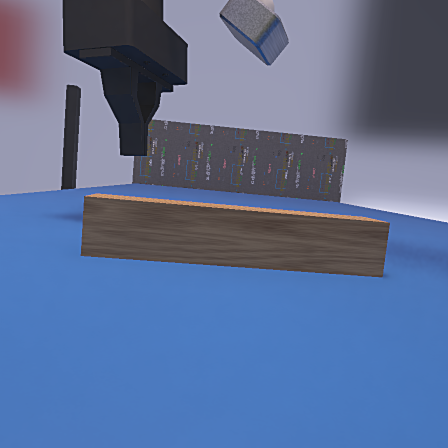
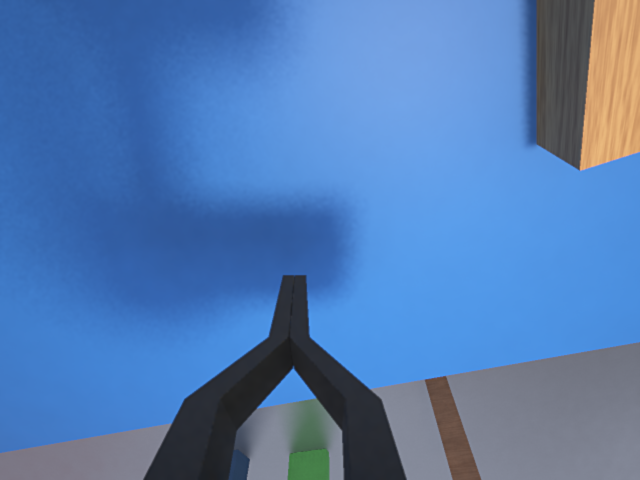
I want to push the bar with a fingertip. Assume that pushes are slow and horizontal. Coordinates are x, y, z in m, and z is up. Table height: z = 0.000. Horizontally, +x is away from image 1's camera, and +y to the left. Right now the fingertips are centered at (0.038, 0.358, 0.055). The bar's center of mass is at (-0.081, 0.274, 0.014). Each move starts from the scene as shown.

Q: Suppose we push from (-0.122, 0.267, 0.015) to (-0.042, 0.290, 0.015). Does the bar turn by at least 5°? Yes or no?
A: Yes

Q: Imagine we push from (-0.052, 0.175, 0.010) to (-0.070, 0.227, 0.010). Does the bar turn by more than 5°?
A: No.

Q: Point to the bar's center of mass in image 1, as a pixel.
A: (236, 234)

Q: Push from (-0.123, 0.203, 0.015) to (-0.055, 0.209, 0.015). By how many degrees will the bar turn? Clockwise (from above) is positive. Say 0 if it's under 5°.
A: -26

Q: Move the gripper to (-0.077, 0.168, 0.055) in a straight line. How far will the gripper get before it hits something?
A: All the way

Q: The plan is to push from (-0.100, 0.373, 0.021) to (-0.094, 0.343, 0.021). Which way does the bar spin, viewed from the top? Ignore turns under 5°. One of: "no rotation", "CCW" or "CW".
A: no rotation

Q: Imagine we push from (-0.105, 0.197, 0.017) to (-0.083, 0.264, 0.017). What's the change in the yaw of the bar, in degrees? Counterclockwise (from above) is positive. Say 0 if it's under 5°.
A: 17

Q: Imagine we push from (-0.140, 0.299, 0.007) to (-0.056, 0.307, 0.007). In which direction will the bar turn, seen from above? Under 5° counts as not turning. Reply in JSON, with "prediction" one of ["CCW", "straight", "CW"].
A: {"prediction": "CW"}

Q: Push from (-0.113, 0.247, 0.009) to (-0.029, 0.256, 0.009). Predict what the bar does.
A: It slides, and turns counterclockwise by about 50° (seen from above).

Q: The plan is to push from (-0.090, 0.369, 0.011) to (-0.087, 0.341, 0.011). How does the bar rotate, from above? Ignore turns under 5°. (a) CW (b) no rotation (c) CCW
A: b

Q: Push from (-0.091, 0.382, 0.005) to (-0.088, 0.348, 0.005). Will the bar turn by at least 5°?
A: No

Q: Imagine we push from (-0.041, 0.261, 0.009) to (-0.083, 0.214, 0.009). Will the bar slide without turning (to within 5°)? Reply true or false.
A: false

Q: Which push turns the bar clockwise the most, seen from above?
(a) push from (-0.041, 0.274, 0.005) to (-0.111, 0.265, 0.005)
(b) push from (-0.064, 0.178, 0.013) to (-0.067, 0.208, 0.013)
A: (a)
